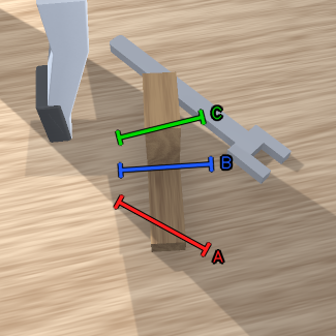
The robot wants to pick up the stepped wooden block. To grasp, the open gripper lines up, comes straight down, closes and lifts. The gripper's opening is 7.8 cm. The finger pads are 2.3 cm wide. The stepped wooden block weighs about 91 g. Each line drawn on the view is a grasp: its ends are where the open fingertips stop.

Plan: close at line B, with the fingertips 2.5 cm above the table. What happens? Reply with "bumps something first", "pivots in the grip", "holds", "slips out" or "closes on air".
holds
